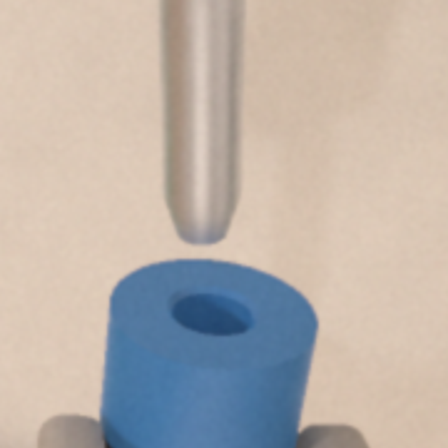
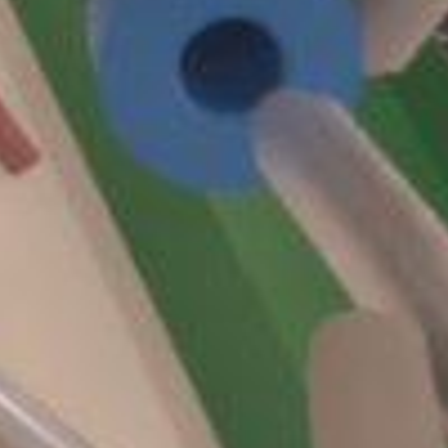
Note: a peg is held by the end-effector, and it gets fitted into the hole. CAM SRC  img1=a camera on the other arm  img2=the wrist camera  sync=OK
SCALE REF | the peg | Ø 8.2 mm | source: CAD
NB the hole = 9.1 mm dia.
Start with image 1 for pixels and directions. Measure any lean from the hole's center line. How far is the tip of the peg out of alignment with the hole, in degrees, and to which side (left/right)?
6.1 degrees, right
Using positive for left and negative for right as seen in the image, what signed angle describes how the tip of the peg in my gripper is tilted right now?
-6.1°
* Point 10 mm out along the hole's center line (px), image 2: (247, 115)
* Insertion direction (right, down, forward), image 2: [-0.14, -0.36, 0.92]
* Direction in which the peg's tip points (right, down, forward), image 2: [-0.30, -0.34, 0.89]
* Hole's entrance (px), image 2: (231, 69)
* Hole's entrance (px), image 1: (213, 310)
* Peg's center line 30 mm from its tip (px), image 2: (415, 283)
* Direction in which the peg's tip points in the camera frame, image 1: [0.07, 0.81, 0.58]
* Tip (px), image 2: (285, 118)
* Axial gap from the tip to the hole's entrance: 10.7 mm
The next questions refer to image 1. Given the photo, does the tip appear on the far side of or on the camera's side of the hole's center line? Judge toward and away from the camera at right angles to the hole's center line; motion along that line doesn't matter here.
Camera's side
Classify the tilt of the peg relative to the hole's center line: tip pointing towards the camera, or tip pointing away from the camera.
Away
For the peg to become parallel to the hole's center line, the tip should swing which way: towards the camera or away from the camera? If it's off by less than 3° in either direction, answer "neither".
Towards
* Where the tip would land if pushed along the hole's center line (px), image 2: (266, 69)
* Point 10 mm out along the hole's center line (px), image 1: (224, 230)
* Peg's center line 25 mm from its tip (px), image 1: (201, 6)
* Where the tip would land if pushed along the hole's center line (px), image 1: (190, 316)
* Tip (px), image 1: (202, 231)
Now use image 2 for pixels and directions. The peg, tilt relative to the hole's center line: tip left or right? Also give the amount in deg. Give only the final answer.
Left, 8.5°
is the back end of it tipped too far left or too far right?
right
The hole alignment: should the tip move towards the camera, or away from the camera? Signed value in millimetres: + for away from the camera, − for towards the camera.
-1.1
